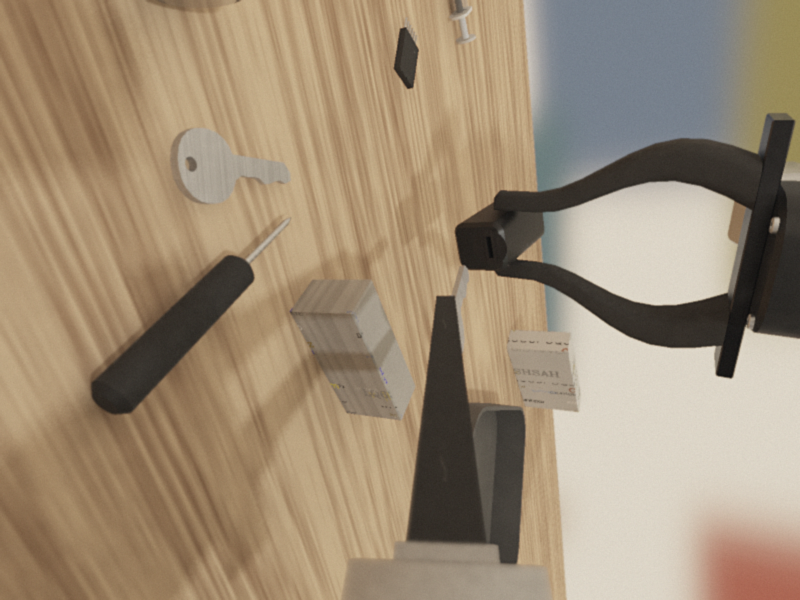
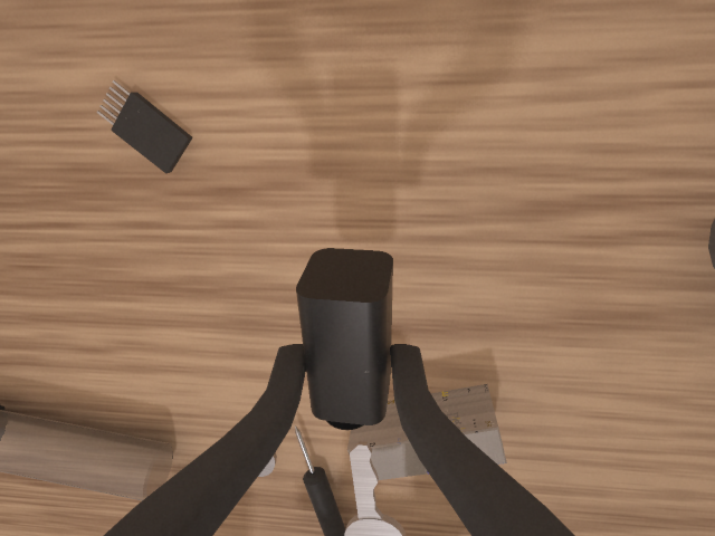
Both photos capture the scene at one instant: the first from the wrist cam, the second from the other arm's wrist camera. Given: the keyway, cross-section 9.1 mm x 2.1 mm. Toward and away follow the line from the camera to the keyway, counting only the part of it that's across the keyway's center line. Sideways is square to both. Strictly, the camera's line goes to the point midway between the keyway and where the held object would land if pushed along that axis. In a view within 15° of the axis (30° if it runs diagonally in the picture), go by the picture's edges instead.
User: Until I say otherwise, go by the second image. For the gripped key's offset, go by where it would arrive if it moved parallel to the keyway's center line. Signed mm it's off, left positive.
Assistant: -3.8 mm

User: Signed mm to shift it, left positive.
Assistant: 3.8 mm

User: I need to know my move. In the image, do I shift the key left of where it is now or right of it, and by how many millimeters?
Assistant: Left of it, 3.8 mm

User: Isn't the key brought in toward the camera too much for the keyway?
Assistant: No

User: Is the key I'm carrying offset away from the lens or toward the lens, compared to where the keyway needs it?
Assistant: It's offset away from the lens.

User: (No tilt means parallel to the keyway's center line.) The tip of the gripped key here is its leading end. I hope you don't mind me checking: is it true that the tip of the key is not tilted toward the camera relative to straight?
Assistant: Yes

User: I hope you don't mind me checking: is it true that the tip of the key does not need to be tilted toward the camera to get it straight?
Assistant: No

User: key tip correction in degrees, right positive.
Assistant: 5

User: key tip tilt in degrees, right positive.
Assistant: -5

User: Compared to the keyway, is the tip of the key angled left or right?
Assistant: Left.
